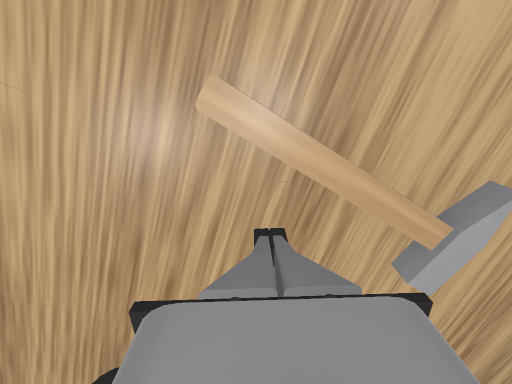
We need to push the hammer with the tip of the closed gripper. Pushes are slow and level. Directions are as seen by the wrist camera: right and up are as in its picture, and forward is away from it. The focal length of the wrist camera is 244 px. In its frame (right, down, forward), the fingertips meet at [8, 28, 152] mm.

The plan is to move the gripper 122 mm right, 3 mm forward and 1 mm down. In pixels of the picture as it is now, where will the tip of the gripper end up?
[459, 236]

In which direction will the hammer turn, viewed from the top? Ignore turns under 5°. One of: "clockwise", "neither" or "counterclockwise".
clockwise
